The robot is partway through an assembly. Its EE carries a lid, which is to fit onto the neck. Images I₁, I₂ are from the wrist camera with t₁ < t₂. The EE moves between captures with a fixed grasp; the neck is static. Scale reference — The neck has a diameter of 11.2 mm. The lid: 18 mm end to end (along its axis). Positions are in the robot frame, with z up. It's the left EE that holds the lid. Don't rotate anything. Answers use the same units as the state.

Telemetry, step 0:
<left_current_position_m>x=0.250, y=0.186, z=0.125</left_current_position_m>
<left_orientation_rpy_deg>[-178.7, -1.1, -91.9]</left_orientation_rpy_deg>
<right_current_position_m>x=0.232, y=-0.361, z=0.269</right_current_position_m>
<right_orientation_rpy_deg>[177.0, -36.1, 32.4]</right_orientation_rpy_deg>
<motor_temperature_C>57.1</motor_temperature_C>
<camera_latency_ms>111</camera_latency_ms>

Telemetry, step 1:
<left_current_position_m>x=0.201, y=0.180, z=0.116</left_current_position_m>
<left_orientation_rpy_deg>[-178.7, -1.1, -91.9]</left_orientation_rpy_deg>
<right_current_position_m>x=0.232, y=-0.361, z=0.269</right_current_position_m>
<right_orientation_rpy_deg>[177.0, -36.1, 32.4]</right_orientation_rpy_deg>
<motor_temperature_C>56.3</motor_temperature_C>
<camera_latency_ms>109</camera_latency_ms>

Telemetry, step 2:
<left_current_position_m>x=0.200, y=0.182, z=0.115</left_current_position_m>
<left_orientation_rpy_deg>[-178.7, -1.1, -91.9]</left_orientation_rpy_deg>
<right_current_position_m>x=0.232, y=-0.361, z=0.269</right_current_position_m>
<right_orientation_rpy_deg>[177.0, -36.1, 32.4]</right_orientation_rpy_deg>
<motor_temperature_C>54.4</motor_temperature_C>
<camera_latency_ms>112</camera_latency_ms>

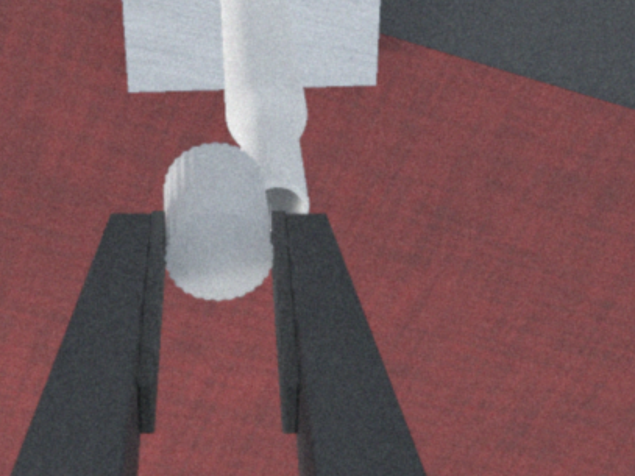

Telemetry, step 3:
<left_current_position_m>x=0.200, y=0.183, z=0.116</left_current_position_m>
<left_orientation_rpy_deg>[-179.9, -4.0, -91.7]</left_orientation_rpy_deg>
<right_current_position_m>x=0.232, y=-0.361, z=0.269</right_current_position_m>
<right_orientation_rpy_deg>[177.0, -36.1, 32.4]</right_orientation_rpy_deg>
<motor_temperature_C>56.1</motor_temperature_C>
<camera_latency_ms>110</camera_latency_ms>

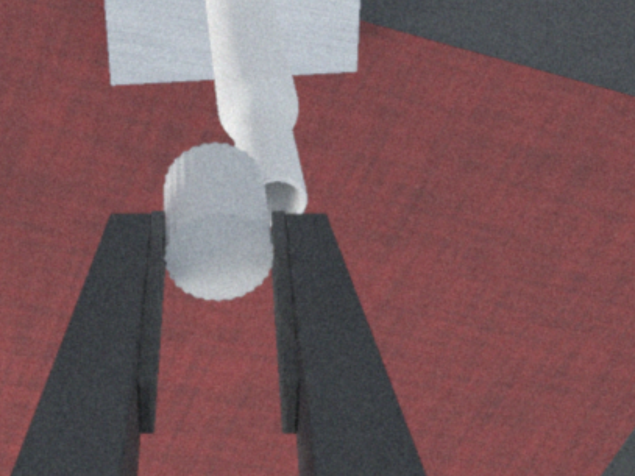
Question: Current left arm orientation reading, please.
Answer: [-179.9, -4.0, -91.7]
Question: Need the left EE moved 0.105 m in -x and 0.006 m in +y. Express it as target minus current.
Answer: x=-0.105, y=0.006, z=0.000
